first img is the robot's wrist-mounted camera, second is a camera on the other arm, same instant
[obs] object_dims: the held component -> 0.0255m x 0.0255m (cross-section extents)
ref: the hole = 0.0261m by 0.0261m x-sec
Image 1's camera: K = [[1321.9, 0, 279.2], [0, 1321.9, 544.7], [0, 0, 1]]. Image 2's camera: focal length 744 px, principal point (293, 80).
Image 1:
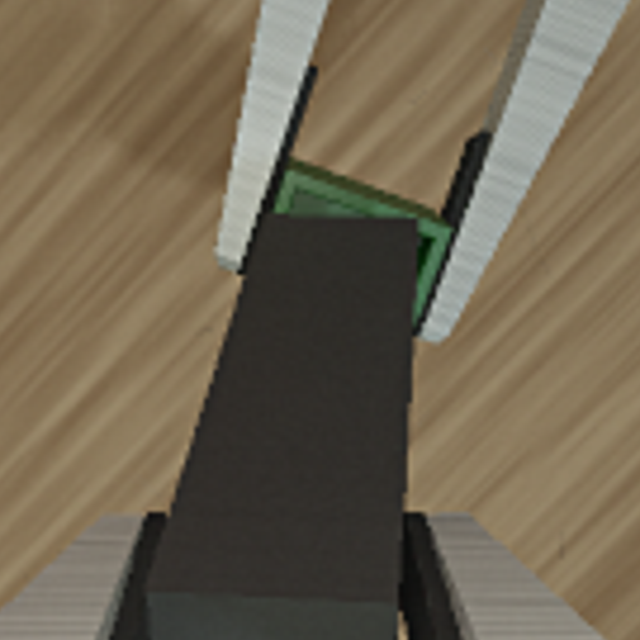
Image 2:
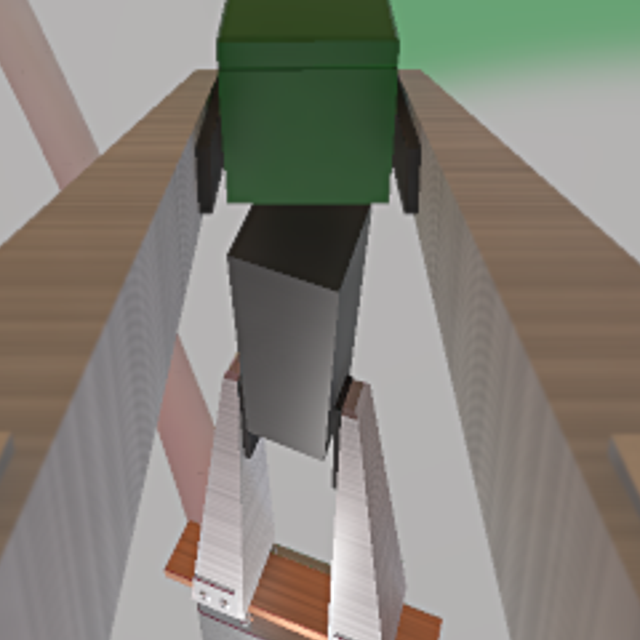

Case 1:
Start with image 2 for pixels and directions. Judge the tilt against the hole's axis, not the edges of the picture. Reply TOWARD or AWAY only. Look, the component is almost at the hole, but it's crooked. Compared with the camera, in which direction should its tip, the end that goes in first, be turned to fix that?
AWAY
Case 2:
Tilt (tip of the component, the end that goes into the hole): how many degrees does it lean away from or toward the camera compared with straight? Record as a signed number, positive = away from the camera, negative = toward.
-16°
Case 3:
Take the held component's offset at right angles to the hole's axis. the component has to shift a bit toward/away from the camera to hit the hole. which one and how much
away, 1.7 mm
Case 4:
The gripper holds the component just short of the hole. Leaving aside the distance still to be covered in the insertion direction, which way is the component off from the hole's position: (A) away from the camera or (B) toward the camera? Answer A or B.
B
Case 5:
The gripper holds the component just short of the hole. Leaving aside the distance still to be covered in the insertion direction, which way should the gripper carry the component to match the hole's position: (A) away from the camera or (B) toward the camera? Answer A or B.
A
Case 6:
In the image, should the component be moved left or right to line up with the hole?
Right
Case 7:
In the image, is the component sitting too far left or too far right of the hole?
Left
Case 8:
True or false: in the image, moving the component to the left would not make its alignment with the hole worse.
False
